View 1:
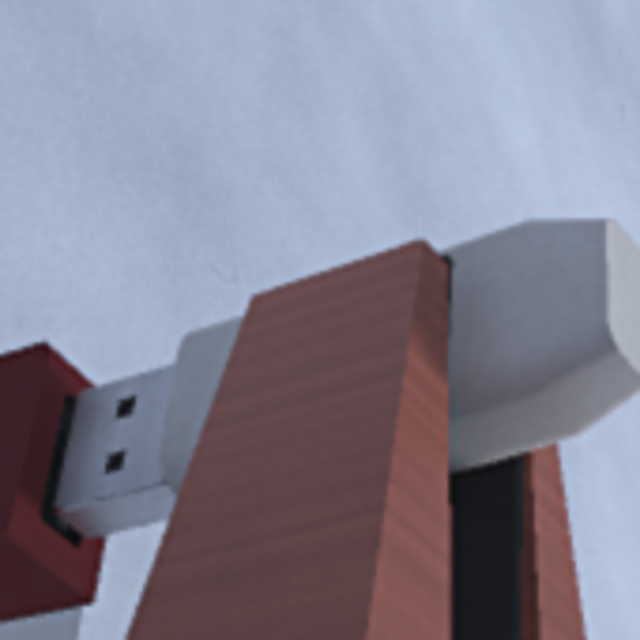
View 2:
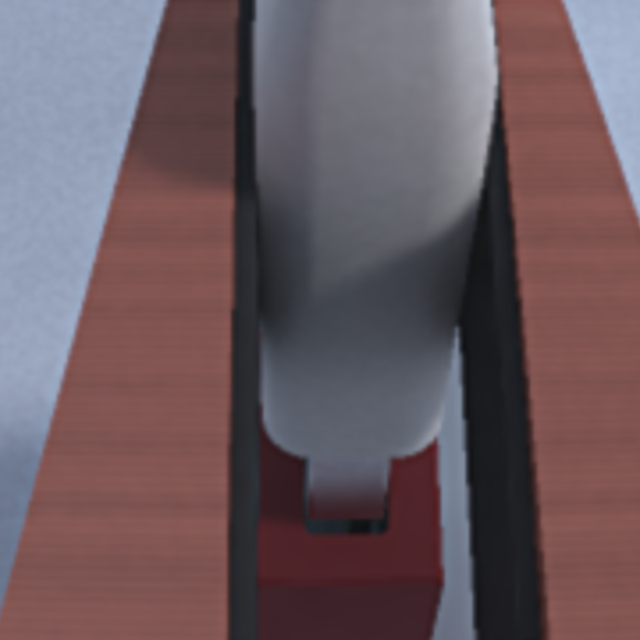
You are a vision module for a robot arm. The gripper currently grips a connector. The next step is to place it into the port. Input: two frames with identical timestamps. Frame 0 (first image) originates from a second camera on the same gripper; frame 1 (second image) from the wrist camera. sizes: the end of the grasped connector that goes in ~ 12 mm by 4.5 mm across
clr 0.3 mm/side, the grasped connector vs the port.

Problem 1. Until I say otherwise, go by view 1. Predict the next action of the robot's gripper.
It's lined up and straight, so guide it straight in.
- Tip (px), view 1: (82, 464)
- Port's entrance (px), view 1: (72, 469)
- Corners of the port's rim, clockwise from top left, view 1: (66, 390), (104, 424), (79, 551), (38, 518)
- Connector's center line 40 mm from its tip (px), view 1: (526, 335)
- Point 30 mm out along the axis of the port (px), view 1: (392, 378)
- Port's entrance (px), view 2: (345, 439)
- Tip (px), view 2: (344, 429)
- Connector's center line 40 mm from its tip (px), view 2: (370, 13)
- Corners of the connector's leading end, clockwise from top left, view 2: (306, 342), (379, 342), (384, 520), (307, 521)
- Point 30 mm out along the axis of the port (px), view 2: (364, 162)
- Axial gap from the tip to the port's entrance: 1.0 mm
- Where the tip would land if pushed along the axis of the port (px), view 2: (343, 437)
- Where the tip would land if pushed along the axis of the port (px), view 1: (72, 467)
